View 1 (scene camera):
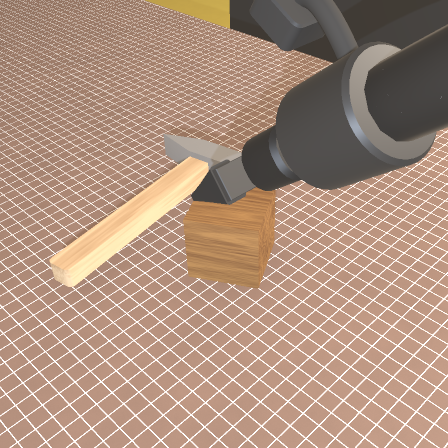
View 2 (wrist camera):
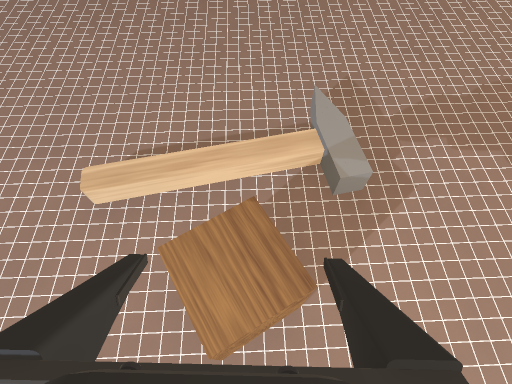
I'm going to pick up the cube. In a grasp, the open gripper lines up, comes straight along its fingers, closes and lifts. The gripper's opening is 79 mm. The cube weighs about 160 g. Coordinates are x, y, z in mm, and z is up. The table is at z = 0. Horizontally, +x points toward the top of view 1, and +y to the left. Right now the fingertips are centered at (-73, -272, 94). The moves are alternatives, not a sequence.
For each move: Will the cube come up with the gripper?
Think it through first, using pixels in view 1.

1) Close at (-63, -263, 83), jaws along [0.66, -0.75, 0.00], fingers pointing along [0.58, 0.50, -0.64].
Open fingertips: (189, 198) and (259, 162)
Their height above the table: 83 mm
Way in: clear.
Between the pads: nothing. They close 22 mm to the side of it.
Answer: No.

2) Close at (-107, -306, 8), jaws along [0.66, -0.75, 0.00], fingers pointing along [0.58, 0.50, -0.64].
Open fingertips: (245, 301) and (310, 258)
Their height above the table: 8 mm
Way in: clear.
Between the pads: nothing. They close 12 mm short of it.
Answer: No.
